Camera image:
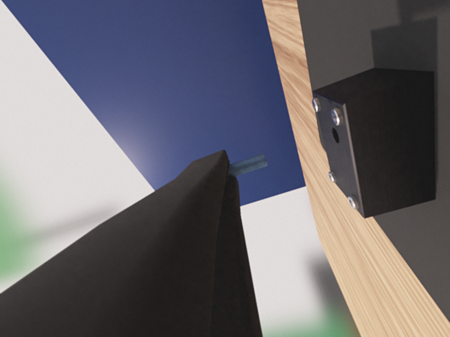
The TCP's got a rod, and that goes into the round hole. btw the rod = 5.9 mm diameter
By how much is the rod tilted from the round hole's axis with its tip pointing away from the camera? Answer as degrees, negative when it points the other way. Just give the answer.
0
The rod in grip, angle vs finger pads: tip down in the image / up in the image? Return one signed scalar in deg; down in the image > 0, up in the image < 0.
+1
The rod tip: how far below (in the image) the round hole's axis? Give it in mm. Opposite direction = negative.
0
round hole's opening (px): x=335, y=135
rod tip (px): x=265, y=159
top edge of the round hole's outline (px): x=332, y=127
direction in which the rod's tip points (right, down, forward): [0.93, -0.32, -0.17]
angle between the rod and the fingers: 93°
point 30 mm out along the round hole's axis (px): x=266, y=158
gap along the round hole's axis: 31 mm
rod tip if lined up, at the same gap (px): x=265, y=159
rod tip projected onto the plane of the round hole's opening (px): x=335, y=135
